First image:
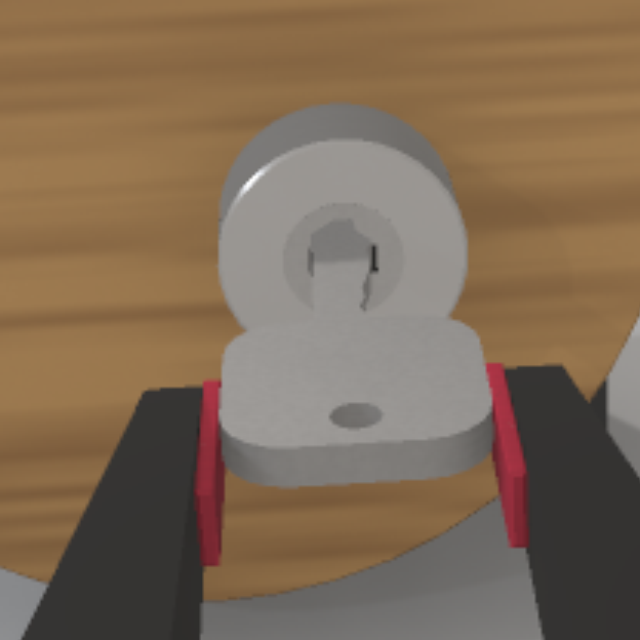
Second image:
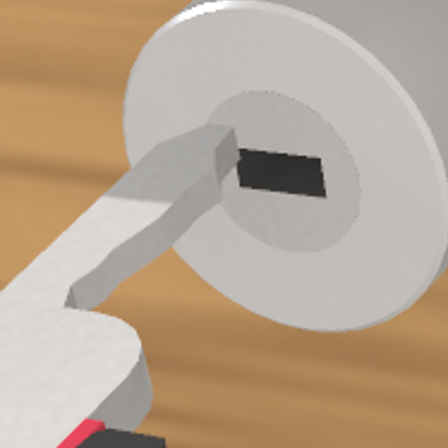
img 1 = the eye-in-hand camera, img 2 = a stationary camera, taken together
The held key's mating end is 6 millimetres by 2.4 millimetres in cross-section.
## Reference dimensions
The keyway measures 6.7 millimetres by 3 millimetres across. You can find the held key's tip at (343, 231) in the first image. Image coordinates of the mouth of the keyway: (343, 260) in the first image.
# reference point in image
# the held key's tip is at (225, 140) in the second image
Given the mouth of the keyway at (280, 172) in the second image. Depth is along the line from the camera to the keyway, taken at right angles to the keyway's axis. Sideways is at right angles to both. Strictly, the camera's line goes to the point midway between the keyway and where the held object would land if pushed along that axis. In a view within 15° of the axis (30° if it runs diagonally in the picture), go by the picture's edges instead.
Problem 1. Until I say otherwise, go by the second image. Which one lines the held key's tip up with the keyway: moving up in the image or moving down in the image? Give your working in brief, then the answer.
Tip at (225, 140), keyway at (280, 172)
Gap along the axis ≈ 5.6 mm
Pushed straight in, it lands at (267, 102)
Its miss has a component of 59.9 px up in the image
Scale that way ≈ 15.23 px/mm
Offset = 59.9 / 15.23 = 3.9 mm
Answer: Down
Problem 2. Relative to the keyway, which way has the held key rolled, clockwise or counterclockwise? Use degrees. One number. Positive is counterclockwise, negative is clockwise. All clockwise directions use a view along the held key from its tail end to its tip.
+1
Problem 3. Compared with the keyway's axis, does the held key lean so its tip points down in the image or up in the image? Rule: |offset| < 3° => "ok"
ok
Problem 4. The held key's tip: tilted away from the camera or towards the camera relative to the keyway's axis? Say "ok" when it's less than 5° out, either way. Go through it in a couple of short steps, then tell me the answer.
If it were straight, the held key would be seen about 42° from end-on
It's seen about 45° from end-on
Its tail end leans 45 - 42 = 3° away from the camera, so its tip points towards the camera
Answer: ok
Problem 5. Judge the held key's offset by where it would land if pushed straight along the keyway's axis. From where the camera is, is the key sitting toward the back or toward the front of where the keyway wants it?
front
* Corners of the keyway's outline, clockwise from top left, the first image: (308, 247), (376, 243), (377, 272), (310, 276)
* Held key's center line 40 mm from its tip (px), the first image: (357, 442)
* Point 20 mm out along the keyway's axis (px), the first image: (353, 343)
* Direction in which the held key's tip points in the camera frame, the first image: [-0.02, -0.36, 0.93]
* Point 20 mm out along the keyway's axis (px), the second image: (122, 322)
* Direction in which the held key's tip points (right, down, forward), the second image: [0.47, -0.50, 0.73]
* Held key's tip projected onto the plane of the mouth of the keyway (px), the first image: (340, 210)
